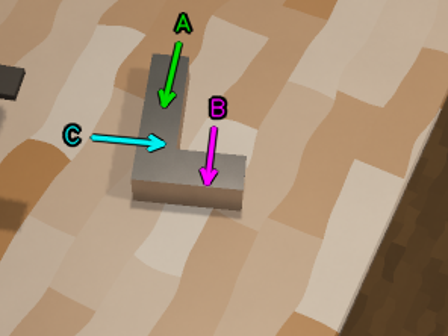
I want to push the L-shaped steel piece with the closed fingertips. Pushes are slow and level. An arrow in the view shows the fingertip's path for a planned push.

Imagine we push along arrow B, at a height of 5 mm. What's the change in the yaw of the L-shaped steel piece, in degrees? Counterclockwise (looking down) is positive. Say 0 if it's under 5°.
-10
